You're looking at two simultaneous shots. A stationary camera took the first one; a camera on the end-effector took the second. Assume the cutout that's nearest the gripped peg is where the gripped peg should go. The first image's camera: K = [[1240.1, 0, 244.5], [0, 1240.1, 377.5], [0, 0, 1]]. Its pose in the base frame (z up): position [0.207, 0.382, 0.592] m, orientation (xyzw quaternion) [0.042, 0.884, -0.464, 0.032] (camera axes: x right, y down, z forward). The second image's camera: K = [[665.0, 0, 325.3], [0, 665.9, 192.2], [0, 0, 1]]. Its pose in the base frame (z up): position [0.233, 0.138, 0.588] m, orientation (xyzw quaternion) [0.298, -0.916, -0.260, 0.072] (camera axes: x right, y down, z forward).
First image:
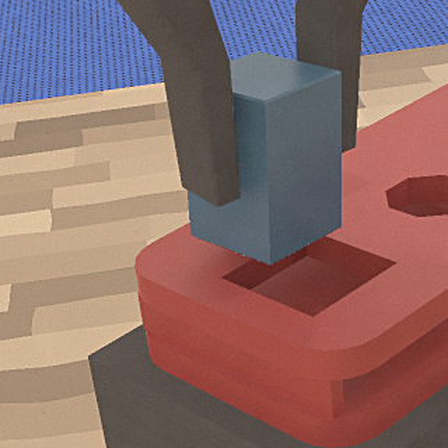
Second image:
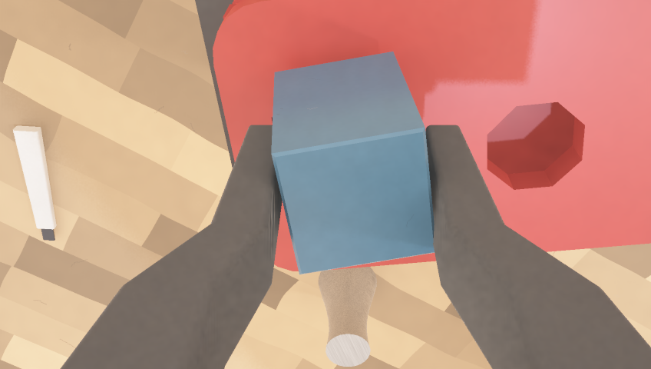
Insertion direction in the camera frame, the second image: [0.02, -0.52, 0.85]
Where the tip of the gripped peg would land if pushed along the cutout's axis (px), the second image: x=342, y=107
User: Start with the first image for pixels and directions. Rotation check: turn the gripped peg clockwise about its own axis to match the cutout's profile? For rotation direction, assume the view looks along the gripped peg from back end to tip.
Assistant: Yes
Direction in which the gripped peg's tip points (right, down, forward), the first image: [0.04, 0.85, 0.52]
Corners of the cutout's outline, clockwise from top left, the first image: x=220, y=277, x=304, y=228, x=397, y=262, x=313, y=317
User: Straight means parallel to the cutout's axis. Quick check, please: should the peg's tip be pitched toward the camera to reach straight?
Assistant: No
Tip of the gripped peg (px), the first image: x=266, y=232
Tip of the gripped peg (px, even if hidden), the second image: x=342, y=115
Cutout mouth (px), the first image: x=308, y=270
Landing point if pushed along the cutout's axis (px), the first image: x=267, y=248
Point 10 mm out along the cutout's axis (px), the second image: x=340, y=194
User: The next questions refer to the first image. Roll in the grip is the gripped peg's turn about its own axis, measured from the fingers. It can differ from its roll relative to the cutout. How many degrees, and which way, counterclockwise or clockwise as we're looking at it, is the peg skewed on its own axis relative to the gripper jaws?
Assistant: 9 degrees counterclockwise
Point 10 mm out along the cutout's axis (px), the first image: x=304, y=221
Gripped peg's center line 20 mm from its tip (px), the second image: x=352, y=170
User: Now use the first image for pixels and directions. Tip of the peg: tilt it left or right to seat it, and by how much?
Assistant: Right by 3°
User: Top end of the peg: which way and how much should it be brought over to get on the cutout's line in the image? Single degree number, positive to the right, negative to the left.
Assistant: -3°
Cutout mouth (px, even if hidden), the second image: x=341, y=166
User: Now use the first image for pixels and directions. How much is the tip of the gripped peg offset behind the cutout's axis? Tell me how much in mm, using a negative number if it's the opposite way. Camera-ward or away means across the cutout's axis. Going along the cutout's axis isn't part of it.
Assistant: 9.5
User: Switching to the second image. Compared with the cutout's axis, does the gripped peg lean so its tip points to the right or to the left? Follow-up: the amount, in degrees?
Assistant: Left, 4 deg
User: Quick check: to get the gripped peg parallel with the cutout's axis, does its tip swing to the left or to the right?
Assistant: Right
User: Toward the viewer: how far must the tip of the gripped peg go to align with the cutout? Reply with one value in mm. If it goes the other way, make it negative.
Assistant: -11.9
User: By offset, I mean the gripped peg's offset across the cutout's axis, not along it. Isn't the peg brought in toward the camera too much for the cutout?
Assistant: Yes
